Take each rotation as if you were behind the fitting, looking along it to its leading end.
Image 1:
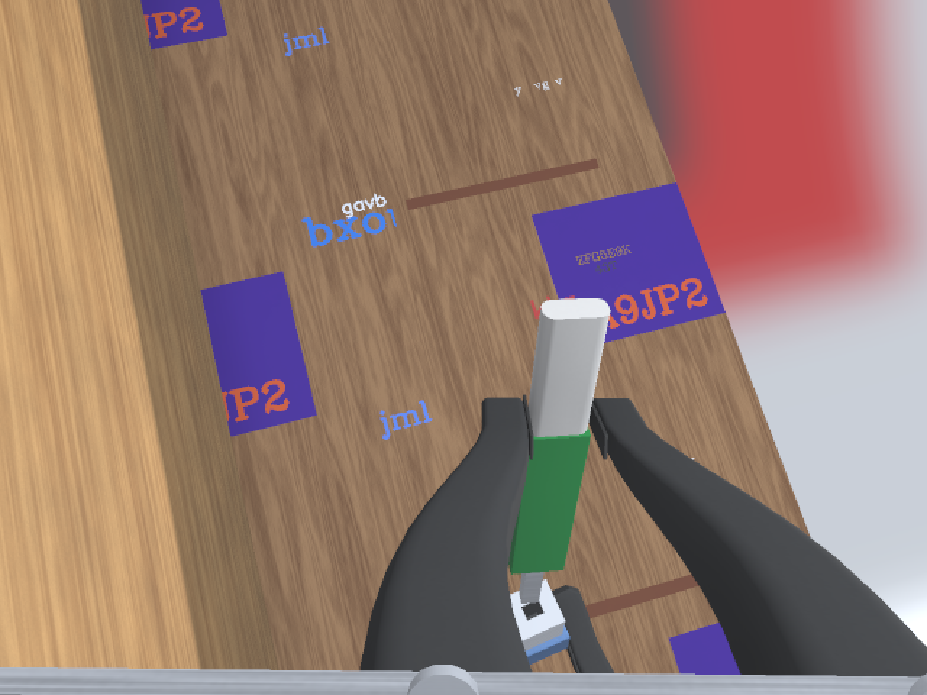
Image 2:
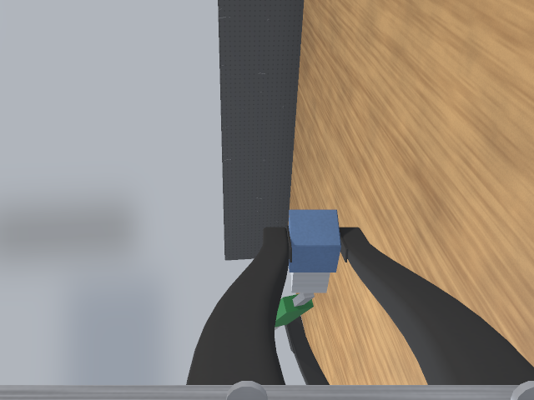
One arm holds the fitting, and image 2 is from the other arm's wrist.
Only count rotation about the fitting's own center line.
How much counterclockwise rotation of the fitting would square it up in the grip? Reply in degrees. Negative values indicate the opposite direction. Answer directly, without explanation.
-8
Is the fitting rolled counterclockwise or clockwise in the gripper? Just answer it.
Counterclockwise
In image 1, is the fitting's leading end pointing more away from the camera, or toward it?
Away
